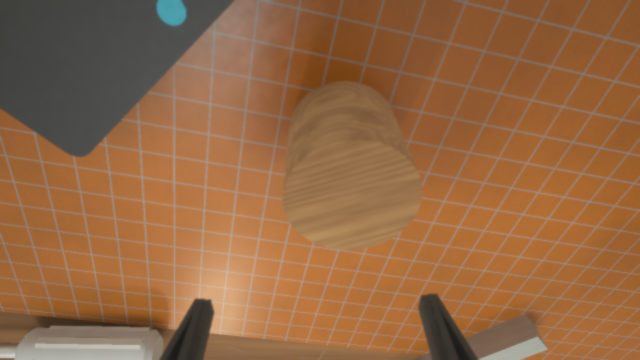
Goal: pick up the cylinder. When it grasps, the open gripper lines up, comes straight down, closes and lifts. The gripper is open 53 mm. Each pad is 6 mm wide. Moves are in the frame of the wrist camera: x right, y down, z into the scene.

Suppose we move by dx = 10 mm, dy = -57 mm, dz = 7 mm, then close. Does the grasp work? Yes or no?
No

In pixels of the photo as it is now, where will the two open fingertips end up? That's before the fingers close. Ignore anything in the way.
(256, 90) and (447, 88)

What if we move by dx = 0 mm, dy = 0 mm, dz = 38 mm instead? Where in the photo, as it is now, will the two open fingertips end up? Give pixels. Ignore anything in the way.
(243, 270) and (391, 267)

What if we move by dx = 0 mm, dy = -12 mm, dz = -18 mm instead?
(188, 278) and (441, 273)

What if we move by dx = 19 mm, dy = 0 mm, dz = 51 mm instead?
(299, 261) and (433, 259)

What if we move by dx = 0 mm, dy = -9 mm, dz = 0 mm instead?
(213, 271) and (419, 267)

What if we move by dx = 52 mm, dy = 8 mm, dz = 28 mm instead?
(395, 299) and (553, 296)

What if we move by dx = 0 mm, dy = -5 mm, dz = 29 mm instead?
(237, 260) and (396, 257)
